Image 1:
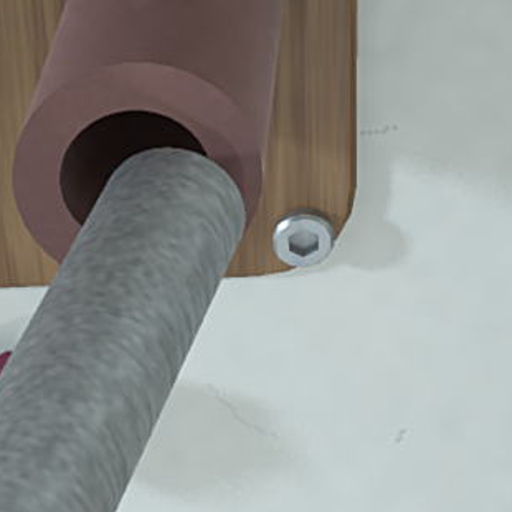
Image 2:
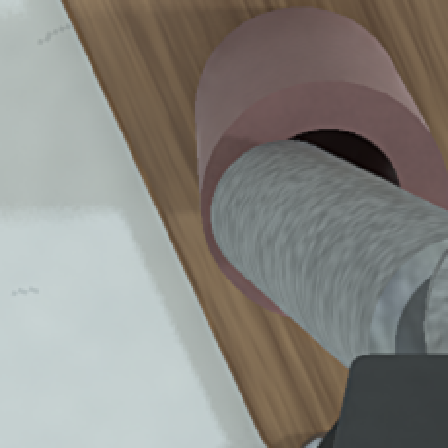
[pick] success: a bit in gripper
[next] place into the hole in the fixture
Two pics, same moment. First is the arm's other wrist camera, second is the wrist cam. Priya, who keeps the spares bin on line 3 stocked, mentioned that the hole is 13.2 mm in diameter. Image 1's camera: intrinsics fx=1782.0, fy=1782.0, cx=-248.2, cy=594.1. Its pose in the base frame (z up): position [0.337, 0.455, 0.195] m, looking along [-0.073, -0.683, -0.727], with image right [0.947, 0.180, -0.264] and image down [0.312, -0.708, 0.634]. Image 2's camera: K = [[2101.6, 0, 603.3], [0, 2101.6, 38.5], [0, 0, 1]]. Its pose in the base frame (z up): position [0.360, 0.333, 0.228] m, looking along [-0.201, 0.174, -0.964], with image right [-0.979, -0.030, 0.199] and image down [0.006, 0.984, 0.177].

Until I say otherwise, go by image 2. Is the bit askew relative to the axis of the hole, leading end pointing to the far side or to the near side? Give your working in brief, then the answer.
Leading end at (281, 210)
30 mm back along its center line: (361, 264)
If it were straight, that would be at (302, 316)
The difference has a component of 33.4 px to the near side
At about 13.22 px/mm, that's 33.4 / 13.22 = 2.5 mm
Its tail end leans asin(2.5 / 30) = 5° that way, so its leading end points to the far side
Answer: far side
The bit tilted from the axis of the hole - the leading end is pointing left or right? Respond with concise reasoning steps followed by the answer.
Leading end at (281, 210)
30 mm back along its center line: (361, 264)
If it were straight, that would be at (302, 316)
The difference has a component of 69.7 px right
At about 13.97 px/mm, that's 69.7 / 13.97 = 5.0 mm
Its tail end leans asin(5.0 / 30) = 10° that way, so its leading end points left
Answer: left
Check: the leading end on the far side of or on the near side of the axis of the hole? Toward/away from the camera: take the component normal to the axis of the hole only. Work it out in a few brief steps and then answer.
Image 2: leading end at (281, 210), hole at (326, 202)
Image 1: leading end at (177, 204), hole at (134, 180)
Let g be the gap along the axis, d the offset away from image 2's camera, and s the offset to the right in image 2
s ≈ -4.0 mm
In image 2 it looks -0.4 mm out along the axis: 0.26 g + 0.96 d + 0.04 s = -0.4
In image 1 it looks 1.3 mm out along the axis: 0.46 g - 0.88 d + 0.1 s = 1.3
Solving: g = 2.1 mm, d = -0.8 mm
Answer: near side
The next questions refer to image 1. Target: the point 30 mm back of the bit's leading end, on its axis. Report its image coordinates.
(72, 410)
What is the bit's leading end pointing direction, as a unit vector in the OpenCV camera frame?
[0.42, -0.66, 0.62]
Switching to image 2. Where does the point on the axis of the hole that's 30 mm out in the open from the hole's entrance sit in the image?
(356, 304)
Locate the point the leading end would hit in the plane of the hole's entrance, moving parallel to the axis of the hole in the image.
(279, 204)
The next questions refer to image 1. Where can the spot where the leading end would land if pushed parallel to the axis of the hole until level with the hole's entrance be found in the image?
(179, 192)
